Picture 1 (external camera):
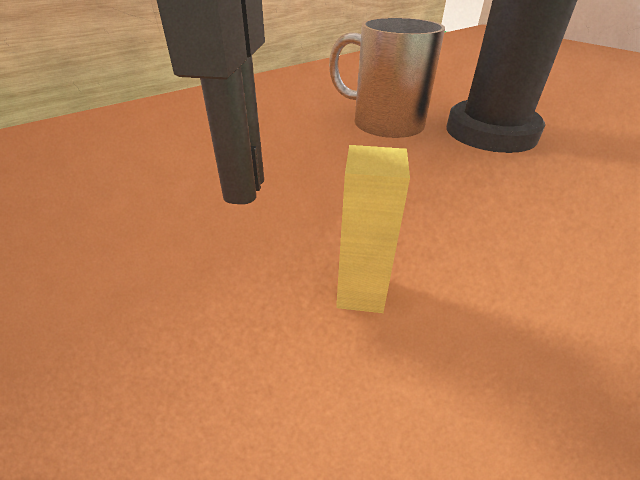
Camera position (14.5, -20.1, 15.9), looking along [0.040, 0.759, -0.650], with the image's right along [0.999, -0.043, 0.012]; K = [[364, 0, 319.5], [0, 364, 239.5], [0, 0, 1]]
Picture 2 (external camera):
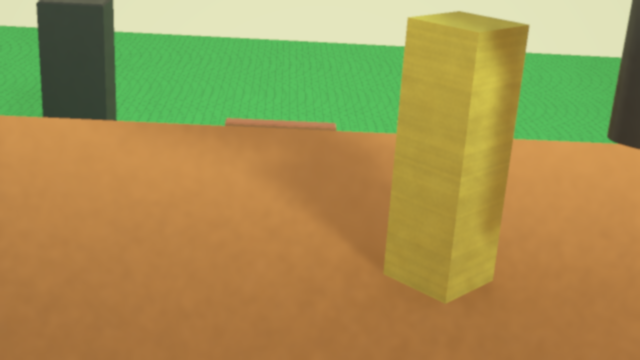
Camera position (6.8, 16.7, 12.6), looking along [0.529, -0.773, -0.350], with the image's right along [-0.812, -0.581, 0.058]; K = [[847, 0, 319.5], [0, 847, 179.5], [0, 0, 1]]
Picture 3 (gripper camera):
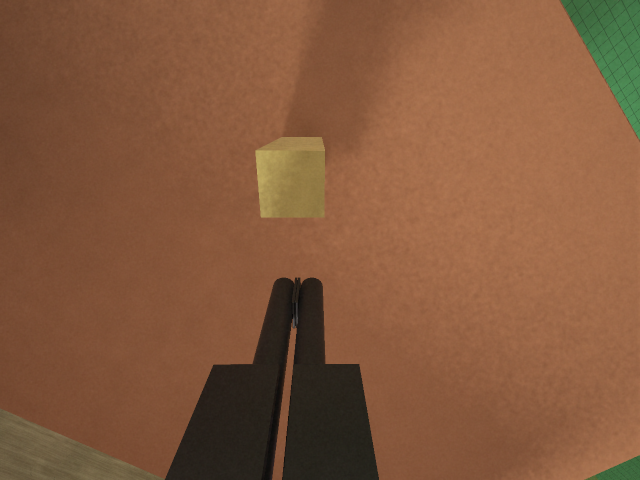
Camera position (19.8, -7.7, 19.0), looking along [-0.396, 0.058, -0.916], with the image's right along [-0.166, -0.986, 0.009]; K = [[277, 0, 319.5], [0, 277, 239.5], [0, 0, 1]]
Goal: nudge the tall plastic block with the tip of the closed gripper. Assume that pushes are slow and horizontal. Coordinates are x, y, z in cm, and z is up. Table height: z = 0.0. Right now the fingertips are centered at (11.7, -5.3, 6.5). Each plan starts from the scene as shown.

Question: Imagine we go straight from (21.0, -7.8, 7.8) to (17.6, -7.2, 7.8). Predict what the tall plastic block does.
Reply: It starts to tip over.

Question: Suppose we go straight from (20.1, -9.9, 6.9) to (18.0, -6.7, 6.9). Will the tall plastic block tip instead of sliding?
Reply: Yes.

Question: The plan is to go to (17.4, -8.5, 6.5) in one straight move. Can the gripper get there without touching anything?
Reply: No
